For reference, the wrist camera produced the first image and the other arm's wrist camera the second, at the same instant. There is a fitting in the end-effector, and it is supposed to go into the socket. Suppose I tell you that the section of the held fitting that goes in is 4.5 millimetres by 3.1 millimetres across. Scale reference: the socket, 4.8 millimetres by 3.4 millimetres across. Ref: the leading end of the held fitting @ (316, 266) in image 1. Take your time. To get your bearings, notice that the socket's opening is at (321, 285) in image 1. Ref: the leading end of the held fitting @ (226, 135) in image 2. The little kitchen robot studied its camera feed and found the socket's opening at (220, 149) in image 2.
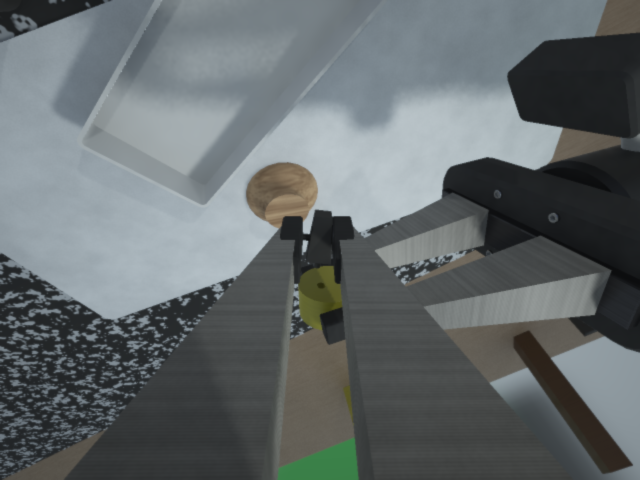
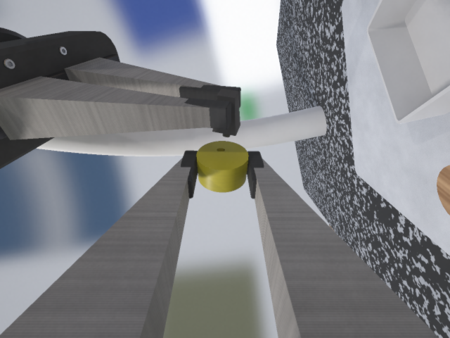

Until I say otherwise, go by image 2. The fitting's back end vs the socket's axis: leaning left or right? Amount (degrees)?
0°
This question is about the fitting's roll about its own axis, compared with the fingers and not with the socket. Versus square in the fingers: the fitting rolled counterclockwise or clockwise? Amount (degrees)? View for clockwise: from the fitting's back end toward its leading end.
Unclear from this view: probably between 24° clockwise and 7° counterclockwise. I'd look again from closer, or from another side.
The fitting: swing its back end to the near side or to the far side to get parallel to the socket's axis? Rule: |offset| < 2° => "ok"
Far side
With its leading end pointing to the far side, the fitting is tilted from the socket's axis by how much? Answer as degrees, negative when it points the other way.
8
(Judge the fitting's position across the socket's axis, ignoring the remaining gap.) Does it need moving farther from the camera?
No.
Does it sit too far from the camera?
Yes.
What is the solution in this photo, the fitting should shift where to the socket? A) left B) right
A
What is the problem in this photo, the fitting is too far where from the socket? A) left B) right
B
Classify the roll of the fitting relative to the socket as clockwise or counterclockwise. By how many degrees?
Can't tell exactly from this view: probably between 44° clockwise and 13° clockwise. I'd look again from closer, or from another side.
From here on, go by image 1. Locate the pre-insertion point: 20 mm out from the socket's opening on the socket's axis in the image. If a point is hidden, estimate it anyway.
(320, 247)
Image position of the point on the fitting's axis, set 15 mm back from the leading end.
(320, 236)
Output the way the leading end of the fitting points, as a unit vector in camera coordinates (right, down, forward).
[-0.11, 0.90, 0.42]
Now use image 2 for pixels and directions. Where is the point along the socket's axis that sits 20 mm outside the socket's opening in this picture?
(221, 118)
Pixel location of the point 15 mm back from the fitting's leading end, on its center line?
(227, 112)
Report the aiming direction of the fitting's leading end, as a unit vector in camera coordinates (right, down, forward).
[-0.02, 0.70, 0.71]
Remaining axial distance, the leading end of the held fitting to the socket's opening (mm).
8.9 mm
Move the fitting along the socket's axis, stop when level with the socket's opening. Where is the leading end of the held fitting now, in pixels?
(226, 149)
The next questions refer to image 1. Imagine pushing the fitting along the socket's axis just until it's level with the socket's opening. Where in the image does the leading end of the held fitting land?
(317, 282)
